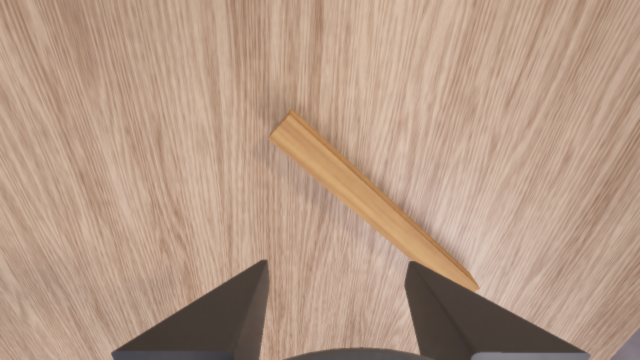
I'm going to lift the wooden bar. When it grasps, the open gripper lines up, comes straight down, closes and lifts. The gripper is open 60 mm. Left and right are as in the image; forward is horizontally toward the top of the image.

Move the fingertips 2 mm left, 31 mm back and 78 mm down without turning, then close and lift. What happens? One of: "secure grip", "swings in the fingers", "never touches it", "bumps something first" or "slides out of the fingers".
bumps something first

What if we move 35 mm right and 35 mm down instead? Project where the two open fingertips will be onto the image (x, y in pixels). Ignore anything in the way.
[343, 222] and [452, 224]

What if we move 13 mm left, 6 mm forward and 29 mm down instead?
[250, 220] and [366, 221]

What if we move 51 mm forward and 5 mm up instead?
[253, 169] and [432, 172]

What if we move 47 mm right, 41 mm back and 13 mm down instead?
[365, 308] and [475, 309]

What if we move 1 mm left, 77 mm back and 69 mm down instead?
[289, 277] and [365, 277]

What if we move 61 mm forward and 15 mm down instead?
[261, 125] and [418, 127]

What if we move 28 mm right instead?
[333, 271] and [470, 272]

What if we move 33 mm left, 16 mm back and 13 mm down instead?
[210, 275] and [329, 276]
